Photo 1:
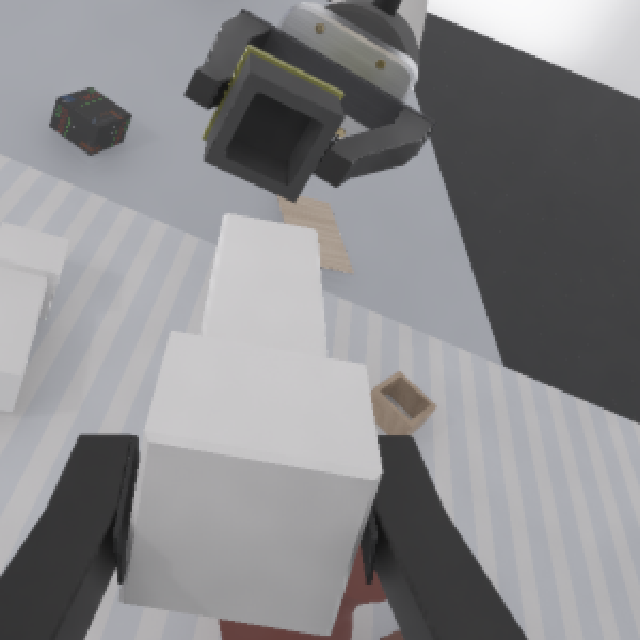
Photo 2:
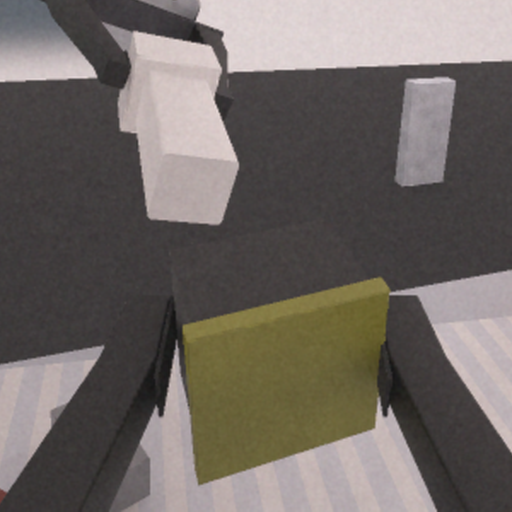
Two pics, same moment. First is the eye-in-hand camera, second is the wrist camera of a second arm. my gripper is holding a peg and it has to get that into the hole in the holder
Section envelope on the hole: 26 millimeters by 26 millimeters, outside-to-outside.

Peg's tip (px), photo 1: (262,263)
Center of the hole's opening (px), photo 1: (273,140)
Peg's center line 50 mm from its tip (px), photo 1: (255,372)
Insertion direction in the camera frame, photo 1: [0.00, -0.45, 0.89]
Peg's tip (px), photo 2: (193,190)
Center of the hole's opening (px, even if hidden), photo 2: (251,295)
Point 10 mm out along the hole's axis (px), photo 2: (240,267)
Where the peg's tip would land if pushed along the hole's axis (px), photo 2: (249,333)
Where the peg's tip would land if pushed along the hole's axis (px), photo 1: (260,169)

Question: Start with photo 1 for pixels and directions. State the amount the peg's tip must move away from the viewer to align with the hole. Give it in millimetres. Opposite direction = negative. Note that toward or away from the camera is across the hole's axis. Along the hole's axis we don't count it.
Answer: -10.4

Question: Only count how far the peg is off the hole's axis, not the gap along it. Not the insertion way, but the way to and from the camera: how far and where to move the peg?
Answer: 10.4 mm closer to the camera

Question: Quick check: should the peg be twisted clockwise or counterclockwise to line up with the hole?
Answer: clockwise

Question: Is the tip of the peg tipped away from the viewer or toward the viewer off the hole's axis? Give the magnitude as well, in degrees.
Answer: Away, 3°

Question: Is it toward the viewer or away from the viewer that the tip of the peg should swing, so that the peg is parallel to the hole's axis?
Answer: Toward

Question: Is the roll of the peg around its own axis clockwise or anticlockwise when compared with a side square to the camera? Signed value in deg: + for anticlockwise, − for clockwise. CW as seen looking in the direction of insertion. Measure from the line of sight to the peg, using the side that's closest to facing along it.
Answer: -7

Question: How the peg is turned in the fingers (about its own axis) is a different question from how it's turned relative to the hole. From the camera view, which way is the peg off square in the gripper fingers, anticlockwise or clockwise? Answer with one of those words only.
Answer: clockwise

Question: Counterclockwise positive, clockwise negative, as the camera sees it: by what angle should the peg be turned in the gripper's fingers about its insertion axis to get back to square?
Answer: 10°

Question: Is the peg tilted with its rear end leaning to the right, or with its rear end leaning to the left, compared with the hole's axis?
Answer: Left

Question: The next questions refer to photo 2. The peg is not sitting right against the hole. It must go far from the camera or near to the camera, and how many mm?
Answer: Near to the camera, by 10.9 mm.

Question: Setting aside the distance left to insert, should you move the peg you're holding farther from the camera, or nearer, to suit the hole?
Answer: Nearer
